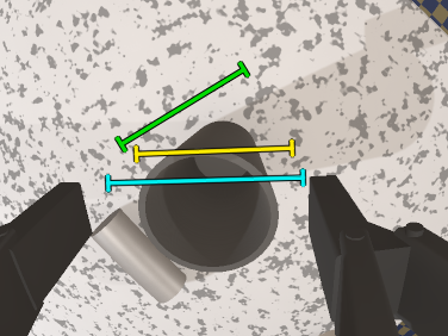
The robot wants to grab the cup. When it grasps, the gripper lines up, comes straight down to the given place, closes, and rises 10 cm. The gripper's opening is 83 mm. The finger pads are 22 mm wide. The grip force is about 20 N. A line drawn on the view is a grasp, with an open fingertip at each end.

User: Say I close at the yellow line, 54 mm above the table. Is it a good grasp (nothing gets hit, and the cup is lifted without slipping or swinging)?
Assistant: Yes
